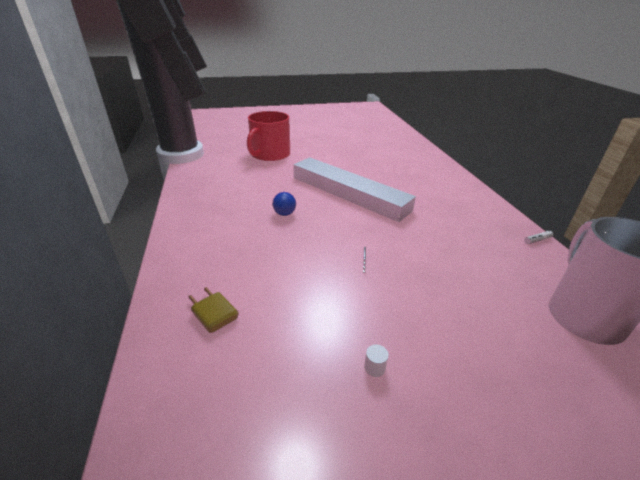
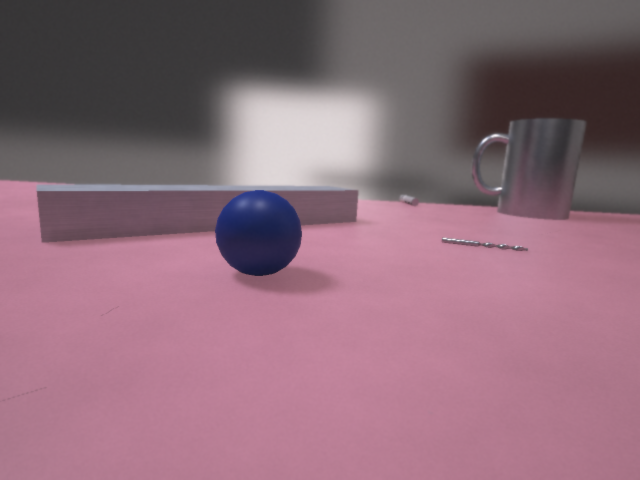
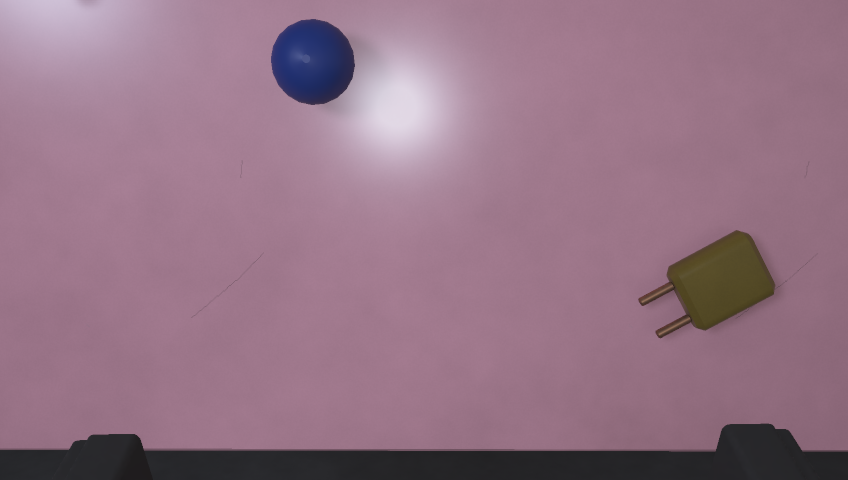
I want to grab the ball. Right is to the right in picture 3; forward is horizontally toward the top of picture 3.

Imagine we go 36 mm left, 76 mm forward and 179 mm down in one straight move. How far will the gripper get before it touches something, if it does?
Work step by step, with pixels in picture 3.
Path of the gripper's tip: (431, 466) to (346, 100)
Height above the table: 208 mm to 29 mm
Nothing is in the way.
Answer: All the way
